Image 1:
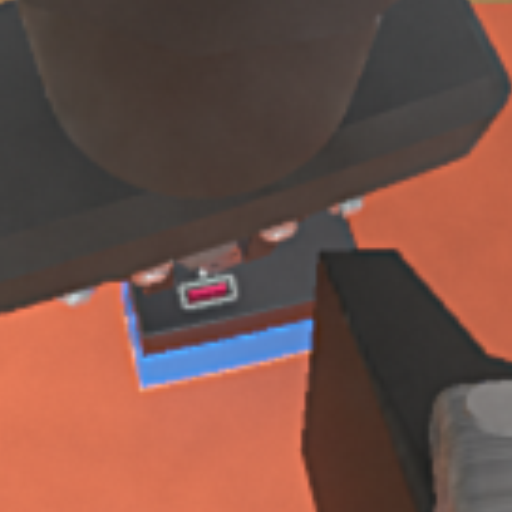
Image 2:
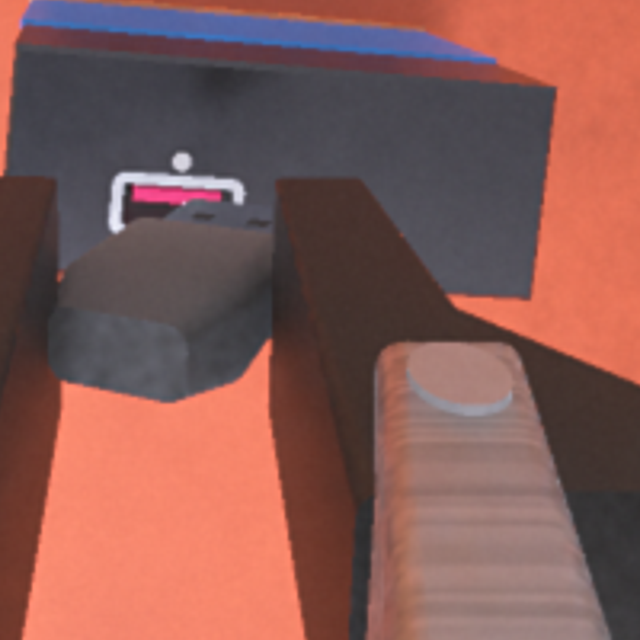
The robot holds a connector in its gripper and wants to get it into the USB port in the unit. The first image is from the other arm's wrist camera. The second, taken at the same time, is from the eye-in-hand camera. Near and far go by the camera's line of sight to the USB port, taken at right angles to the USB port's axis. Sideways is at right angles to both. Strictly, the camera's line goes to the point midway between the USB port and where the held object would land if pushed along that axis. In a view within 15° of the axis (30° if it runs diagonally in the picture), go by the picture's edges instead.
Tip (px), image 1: (230, 258)
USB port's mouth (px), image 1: (208, 292)
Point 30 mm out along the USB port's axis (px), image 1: (216, 242)
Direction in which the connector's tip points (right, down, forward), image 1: [0.45, 0.44, 0.78]
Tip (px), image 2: (249, 226)
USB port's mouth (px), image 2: (177, 207)
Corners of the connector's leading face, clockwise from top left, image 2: (190, 196), (310, 210), (310, 257), (190, 241)
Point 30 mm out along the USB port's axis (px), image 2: (215, 330)
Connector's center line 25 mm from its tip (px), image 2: (145, 326)
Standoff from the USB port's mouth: 12.9 mm
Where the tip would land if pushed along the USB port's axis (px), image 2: (228, 186)
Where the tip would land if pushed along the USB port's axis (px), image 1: (226, 278)

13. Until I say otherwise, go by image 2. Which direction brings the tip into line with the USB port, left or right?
Left

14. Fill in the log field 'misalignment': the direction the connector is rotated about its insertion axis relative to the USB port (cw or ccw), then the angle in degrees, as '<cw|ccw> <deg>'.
ccw 6

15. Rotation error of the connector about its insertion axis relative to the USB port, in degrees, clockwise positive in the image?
-6

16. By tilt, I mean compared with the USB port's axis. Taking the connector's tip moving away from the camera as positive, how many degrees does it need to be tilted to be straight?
-13°

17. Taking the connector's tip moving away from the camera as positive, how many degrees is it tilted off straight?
13°

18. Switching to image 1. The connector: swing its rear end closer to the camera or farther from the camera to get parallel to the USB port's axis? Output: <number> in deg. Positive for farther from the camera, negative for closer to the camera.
12

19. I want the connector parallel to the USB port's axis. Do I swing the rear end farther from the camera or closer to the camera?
Farther
